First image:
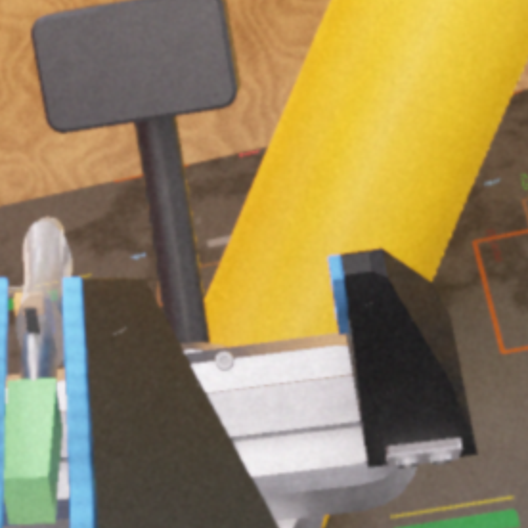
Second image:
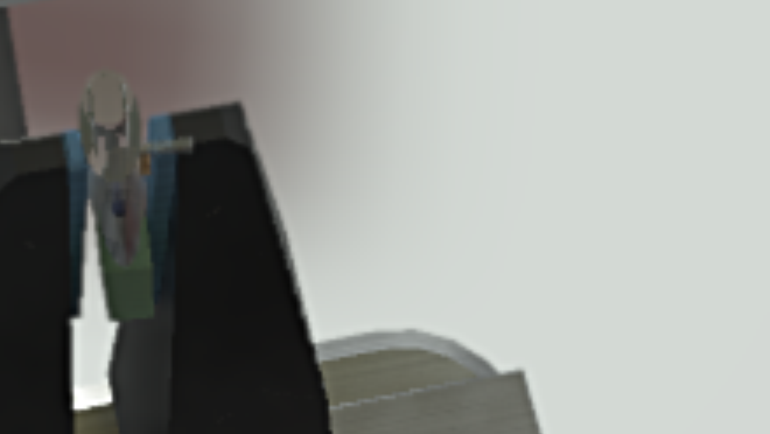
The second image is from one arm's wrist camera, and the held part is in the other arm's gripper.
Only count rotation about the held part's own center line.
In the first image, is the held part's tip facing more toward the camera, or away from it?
away

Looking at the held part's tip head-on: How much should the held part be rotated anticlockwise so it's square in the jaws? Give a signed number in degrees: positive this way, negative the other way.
6

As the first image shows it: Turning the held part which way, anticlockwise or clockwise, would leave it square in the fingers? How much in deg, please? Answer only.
clockwise, 6°

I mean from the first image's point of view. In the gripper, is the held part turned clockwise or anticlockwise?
anticlockwise

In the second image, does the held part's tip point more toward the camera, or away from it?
toward

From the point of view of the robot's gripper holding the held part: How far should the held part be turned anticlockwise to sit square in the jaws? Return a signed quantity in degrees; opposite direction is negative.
-6
